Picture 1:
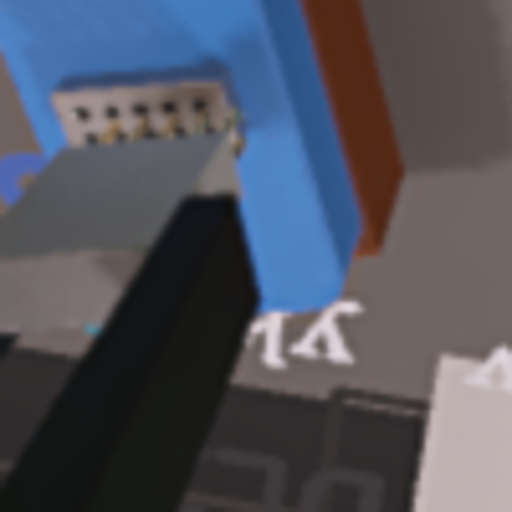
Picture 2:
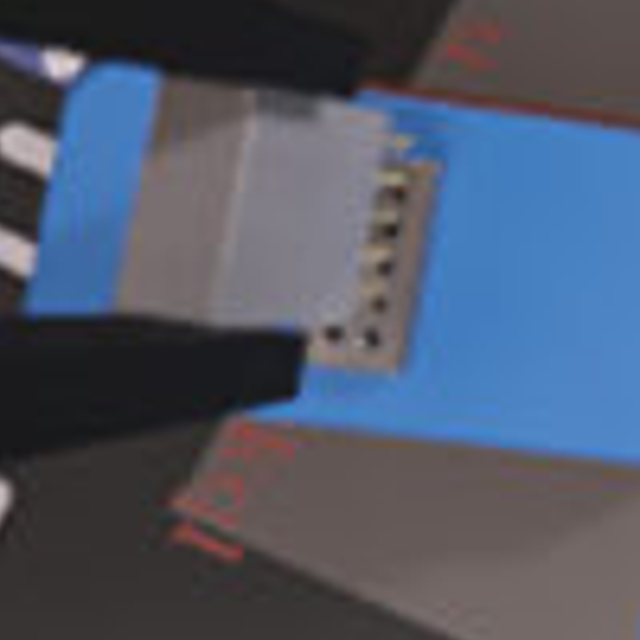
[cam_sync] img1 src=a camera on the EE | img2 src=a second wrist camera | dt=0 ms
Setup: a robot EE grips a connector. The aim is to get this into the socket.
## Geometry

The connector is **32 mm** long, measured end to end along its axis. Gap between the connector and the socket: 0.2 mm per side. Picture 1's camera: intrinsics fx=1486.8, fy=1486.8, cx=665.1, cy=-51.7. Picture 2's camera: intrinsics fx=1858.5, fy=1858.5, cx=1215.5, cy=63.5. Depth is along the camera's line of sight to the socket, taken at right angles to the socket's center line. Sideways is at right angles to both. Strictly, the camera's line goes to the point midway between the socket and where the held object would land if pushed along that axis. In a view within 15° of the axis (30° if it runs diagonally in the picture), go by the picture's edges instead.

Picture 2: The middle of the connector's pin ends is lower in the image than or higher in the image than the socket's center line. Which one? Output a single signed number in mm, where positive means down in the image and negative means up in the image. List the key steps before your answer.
Leading end at (372, 213), socket at (364, 263)
Gap along the axis ≈ 1.9 mm
Pushed straight in, it lands at (378, 213)
Its miss has a component of 47.5 px up in the image
Scale that way ≈ 10.61 px/mm
Offset = 47.5 / 10.61 = 4.5 mm
So: -4.5
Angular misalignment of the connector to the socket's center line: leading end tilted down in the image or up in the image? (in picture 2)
Down
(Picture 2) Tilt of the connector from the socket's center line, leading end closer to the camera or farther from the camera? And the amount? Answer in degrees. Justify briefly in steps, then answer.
Leading end at (372, 213)
30 mm back along its center line: (196, 200)
If it were straight, that would be at (257, 224)
The difference has a component of 58.7 px farther from the camera
At about 13.86 px/mm, that's 58.7 / 13.86 = 4.2 mm
Its tail end leans asin(4.2 / 30) = 8° that way, so its leading end points closer to the camera
So: 8 degrees closer
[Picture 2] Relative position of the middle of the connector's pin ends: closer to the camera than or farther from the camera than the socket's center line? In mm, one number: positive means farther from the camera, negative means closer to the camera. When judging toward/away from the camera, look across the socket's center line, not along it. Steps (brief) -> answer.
Picture 2: leading end at (372, 213), socket at (364, 263)
Picture 1: leading end at (179, 133), socket at (144, 123)
Let g be the gap along the axis, d the offset away from picture 2's camera, and s the offset downward in picture 2
s ≈ -4.5 mm
In picture 2 it looks -1.3 mm out along the axis: 0.28 g + 0.96 d + 0.04 s = -1.3
In picture 1 it looks -0.7 mm out along the axis: 0.67 g - 0.42 d + 0.61 s = -0.7
Solving: g = 2.0 mm, d = -1.7 mm
So: -1.7
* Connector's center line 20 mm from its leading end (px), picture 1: (115, 225)
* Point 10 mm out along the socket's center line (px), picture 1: (112, 178)
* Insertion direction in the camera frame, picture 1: [0.04, -0.50, 0.86]
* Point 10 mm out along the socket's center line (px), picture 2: (331, 269)
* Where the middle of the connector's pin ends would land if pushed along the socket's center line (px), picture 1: (185, 122)
